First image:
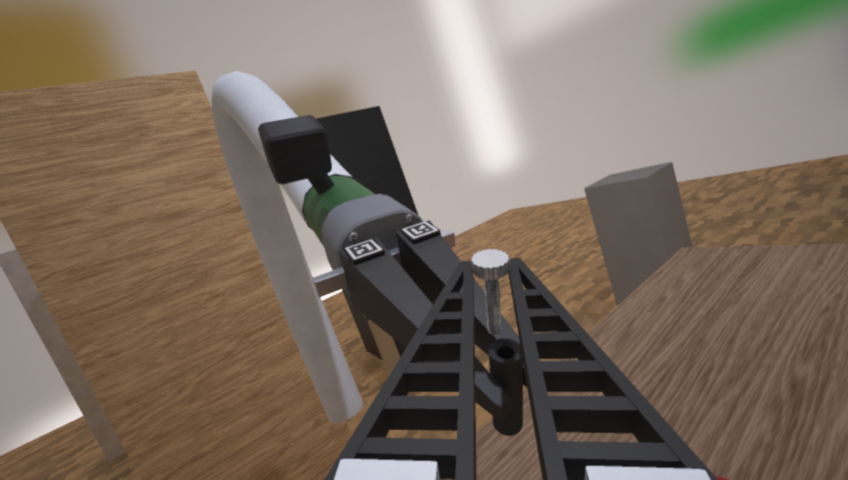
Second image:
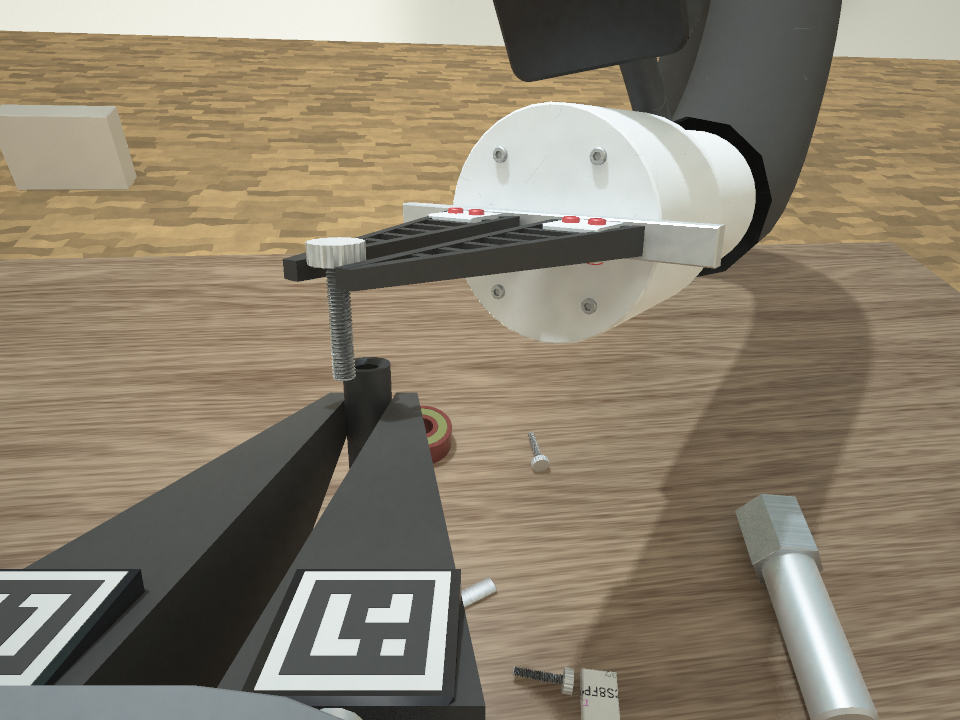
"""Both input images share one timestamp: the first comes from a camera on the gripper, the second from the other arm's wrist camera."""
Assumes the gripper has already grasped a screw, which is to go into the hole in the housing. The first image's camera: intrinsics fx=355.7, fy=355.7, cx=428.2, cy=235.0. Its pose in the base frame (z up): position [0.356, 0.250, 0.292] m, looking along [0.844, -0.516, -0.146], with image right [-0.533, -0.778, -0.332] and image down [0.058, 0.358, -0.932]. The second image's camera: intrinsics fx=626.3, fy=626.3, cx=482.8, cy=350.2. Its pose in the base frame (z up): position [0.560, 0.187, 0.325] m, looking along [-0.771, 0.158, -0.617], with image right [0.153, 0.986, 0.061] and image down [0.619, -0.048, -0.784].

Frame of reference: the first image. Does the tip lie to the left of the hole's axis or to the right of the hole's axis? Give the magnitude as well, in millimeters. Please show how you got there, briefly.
Tip at (494, 330), hole at (505, 350)
Gap along the axis ≈ 0.2 mm
Pushed straight in, it lands at (494, 330)
Its miss has a component of 10.0 px to the left
Scale that way ≈ 2.96 px/mm
Offset = 10.0 / 2.96 = 3.4 mm
=> left, 3.4 mm
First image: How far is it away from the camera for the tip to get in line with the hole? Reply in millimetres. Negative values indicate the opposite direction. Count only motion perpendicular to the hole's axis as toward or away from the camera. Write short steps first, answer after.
The first image: tip at (494, 330), hole at (505, 350)
The second image: tip at (344, 377), hole at (366, 364)
Let g be the gap along the axis, d the offset away from the first image's camera, and s the offset to the right in the first image
s ≈ -3.4 mm
In the first image it looks 6.7 mm out along the axis: 0.71 g + 0.7 d + 0.01 s = 6.7
In the second image it looks -2.6 mm out along the axis: 0.95 g - 0.21 d + 0.24 s = -2.6
Solving: g = 0.2 mm, d = 9.4 mm
=> -9.4
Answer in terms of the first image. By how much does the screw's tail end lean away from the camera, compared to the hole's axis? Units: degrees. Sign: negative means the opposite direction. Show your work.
If it were straight, the screw would be seen about 48° from end-on
It's seen about 49° from end-on
Its tail end leans 49 - 48 = 1° further from the camera, so its tip points nearer to the camera
=> 1
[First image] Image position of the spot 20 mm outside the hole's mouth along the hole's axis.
(503, 301)
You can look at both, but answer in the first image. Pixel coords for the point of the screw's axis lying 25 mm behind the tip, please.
(490, 270)
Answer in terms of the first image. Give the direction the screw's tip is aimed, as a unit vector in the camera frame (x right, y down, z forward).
[0.13, 0.89, 0.43]
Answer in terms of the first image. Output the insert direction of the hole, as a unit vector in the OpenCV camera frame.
[0.12, 0.89, 0.44]
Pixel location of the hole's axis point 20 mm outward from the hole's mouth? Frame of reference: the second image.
(361, 279)
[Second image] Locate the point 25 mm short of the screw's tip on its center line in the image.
(337, 264)
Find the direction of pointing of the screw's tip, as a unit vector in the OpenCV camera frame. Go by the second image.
[-0.01, 0.95, 0.31]
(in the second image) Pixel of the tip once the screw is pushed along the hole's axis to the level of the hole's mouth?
(344, 378)
